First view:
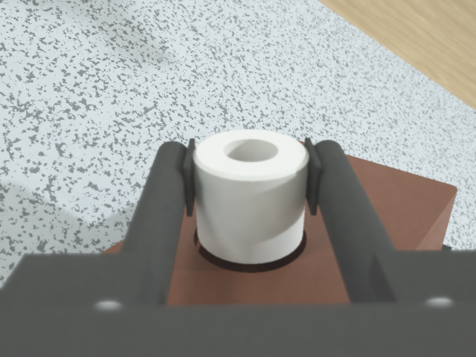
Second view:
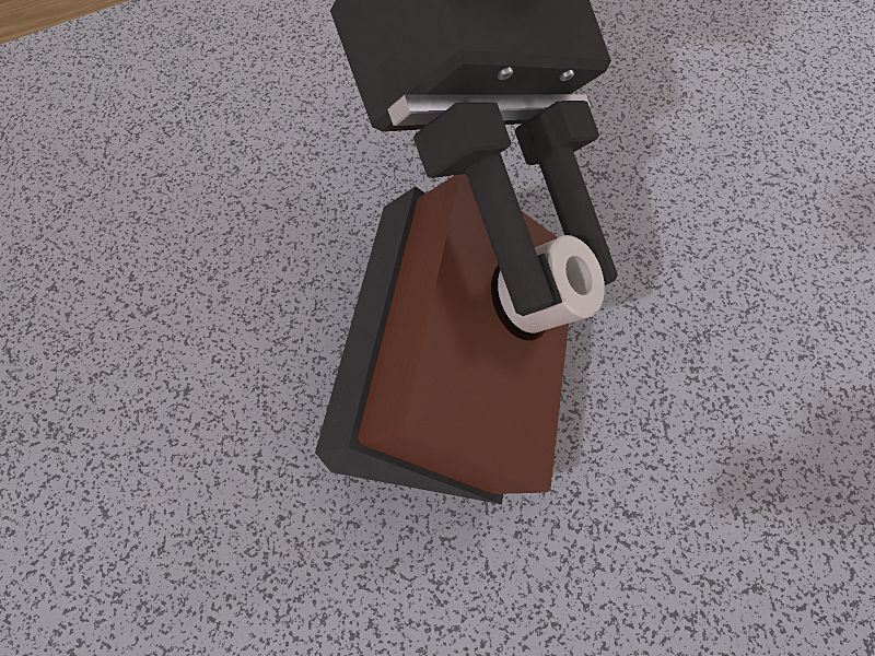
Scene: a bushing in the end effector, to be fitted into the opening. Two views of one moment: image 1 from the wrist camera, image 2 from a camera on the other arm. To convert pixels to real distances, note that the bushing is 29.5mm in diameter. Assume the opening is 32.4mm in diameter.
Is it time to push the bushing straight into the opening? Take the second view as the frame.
Yes. It's lined up and straight, so slide it straight in.
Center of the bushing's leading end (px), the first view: (249, 229)
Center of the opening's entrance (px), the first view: (250, 234)
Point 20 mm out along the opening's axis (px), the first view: (250, 173)
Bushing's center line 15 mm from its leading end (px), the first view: (250, 183)
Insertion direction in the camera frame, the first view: [0.01, 0.88, 0.47]
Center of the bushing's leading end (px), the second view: (526, 294)
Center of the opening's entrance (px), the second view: (522, 298)
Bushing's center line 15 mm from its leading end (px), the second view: (557, 283)
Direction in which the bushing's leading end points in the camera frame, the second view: [-0.62, 0.22, 0.75]
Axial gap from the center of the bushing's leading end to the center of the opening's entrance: 2.6 mm
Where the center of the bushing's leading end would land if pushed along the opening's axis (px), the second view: (521, 296)
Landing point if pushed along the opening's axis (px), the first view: (249, 236)
